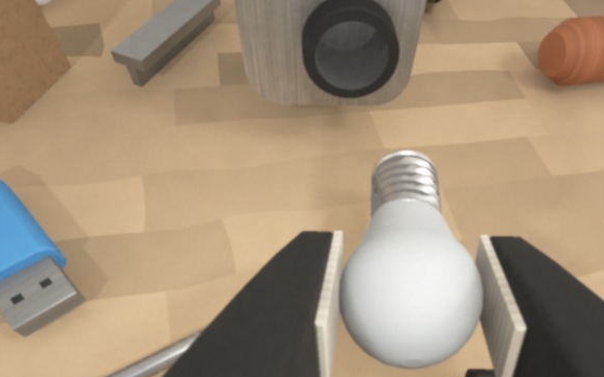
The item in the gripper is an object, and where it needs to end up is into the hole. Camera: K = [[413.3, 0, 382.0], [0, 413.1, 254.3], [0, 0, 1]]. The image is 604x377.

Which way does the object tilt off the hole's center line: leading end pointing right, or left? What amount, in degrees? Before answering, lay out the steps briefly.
Leading end at (404, 174)
50 mm back along its center line: (413, 363)
If it were straight, that would be at (448, 367)
The difference has a component of 33.7 px left
At about 5.31 px/mm, that's 33.7 / 5.31 = 6.3 mm
Its tail end leans asin(6.3 / 50) = 7° that way, so its leading end points right
Answer: 7 deg right
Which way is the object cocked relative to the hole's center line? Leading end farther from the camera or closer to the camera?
Farther
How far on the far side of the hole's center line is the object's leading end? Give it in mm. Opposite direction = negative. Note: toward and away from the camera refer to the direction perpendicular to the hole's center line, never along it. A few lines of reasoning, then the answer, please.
Leading end at (404, 174), hole at (352, 58)
Gap along the axis ≈ 21.3 mm
Pushed straight in, it lands at (391, 118)
Its miss has a component of 66.8 px farther from the camera
Scale that way ≈ 3.27 px/mm
Offset = 66.8 / 3.27 = 20.4 mm
Answer: 20.4
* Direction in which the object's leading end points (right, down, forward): [0.00, -0.81, 0.58]
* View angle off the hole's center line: 33 deg
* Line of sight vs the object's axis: 43 deg
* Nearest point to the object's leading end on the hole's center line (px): (362, 117)
